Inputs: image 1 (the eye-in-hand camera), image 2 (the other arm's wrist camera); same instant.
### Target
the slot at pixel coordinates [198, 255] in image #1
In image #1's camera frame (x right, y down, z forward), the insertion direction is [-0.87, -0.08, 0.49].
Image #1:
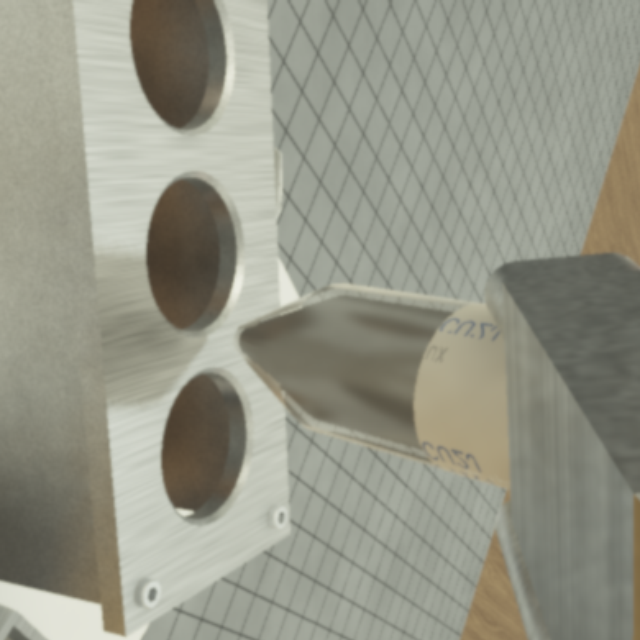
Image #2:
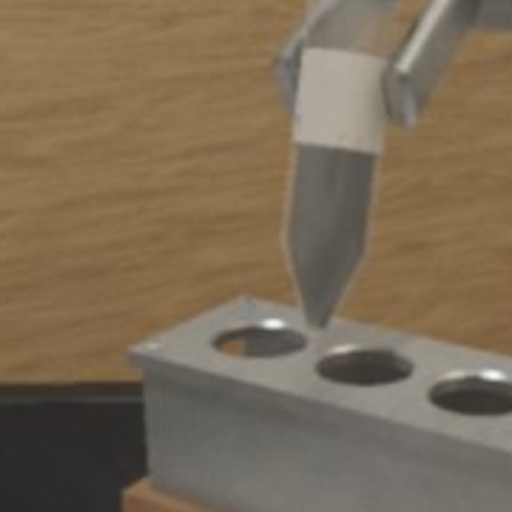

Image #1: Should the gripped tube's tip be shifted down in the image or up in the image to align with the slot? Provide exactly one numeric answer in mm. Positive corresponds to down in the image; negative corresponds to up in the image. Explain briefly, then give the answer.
Leading end at (247, 339), slot at (198, 255)
Gap along the axis ≈ 7.9 mm
Pushed straight in, it lands at (209, 337)
Its miss has a component of 81.2 px down in the image
Scale that way ≈ 5.82 px/mm
Offset = 81.2 / 5.82 = 14.0 mm
=> -14.0
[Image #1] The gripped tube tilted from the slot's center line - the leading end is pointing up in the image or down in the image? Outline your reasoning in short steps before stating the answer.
Leading end at (247, 339)
50 mm back along its center line: (483, 391)
If it were straight, that would be at (531, 357)
The difference has a component of 31.3 px down in the image
At about 7.05 px/mm, that's 31.3 / 7.05 = 4.4 mm
Its tail end leans asin(4.4 / 50) = 5° that way, so its leading end points up in the image
=> Up
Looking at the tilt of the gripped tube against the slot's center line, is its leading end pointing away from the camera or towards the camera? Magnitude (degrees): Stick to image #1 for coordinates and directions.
Away, 16°
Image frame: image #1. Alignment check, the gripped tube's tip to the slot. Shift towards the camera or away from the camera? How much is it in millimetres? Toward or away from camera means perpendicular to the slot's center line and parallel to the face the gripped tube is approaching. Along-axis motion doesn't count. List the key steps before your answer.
Image #1: leading end at (247, 339), slot at (198, 255)
Image #2: leading end at (316, 328), slot at (364, 364)
Let g be the gap along the axis, d the offset away from image #1's camera, and s the offset downward in image #1
s ≈ 13.9 mm
In image #1 it looks 8.2 mm out along the axis: 0.81 g + 0.59 d - 0.03 s = 8.2
In image #2 it looks 9.6 mm out along the axis: 0.92 g - 0.3 d + 0.25 s = 9.6
Solving: g = 7.9 mm, d = 3.8 mm
=> Towards, 3.8 mm
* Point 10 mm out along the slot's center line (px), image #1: (247, 256)
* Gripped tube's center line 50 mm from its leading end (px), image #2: (338, 140)
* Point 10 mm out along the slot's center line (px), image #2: (365, 329)
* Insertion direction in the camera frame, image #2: [-0.05, 0.93, 0.37]
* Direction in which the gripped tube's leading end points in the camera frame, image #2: [-0.13, 0.99, 0.10]
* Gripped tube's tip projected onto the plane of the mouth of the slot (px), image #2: (316, 355)
